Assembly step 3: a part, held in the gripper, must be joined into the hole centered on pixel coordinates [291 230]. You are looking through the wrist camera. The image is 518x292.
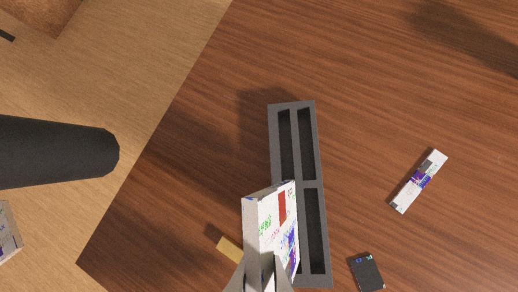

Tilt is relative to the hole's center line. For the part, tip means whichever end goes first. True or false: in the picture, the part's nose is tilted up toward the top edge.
True
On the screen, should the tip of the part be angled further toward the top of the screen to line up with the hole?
No
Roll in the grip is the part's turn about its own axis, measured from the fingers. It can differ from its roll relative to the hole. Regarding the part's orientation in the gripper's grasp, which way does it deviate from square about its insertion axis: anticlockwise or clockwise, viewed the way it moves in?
Anticlockwise
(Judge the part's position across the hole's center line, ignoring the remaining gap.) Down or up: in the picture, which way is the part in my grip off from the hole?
up
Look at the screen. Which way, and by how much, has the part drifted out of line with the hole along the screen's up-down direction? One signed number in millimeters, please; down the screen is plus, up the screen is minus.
-12.1 mm
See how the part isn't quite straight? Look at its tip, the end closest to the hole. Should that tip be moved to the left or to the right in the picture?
Left
